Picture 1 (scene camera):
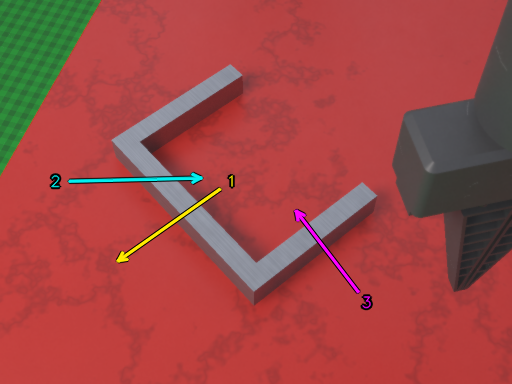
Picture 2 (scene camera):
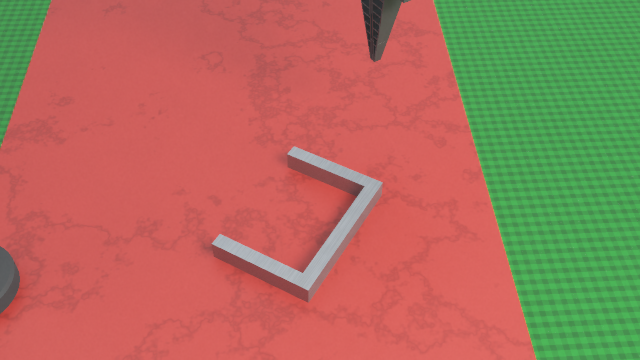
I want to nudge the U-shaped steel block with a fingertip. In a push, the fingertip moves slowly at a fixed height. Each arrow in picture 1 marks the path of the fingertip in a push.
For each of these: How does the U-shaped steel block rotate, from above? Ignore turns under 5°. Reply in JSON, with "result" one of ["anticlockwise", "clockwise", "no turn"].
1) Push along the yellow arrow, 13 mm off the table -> {"result": "no turn"}
